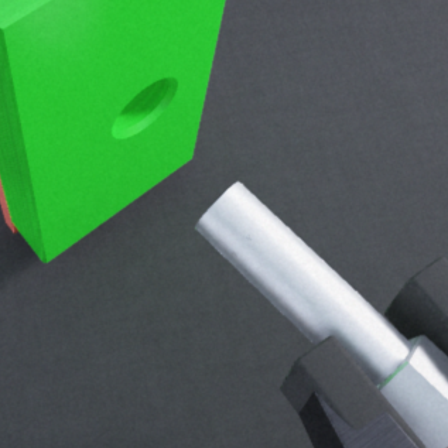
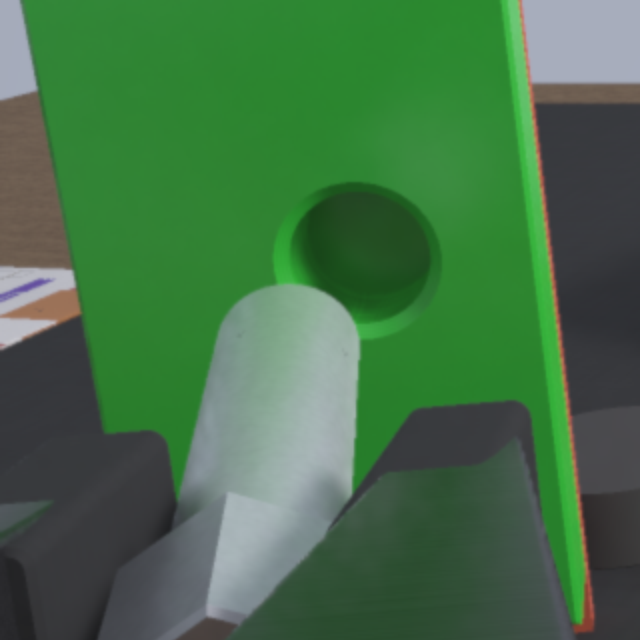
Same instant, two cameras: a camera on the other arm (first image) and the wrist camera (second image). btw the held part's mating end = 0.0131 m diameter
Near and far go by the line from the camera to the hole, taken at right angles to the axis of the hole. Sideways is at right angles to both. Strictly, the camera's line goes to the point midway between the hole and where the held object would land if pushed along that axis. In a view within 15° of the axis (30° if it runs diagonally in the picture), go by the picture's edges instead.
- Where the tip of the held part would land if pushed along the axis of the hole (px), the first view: (136, 116)
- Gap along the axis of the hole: 26 mm
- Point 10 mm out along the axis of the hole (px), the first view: (175, 140)
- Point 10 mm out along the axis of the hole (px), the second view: (343, 288)
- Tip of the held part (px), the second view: (288, 346)
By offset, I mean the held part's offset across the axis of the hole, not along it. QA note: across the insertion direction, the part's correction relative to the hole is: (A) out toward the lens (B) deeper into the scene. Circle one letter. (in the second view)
A
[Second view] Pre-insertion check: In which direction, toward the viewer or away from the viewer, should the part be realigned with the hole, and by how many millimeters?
Toward the viewer, 2 mm
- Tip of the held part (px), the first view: (216, 205)
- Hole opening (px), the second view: (358, 261)
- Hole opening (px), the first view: (145, 108)
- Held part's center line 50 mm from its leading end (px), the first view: (409, 389)
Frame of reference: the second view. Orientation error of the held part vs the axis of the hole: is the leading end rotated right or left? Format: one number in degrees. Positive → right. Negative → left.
-9
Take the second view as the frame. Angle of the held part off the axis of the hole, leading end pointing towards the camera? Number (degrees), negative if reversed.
1
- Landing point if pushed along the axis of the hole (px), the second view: (335, 268)
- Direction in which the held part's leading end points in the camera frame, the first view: [-0.70, -0.67, 0.25]
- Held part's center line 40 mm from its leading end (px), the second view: (256, 568)
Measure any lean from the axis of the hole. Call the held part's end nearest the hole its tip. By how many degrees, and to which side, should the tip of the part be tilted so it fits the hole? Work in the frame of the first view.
4° to the right
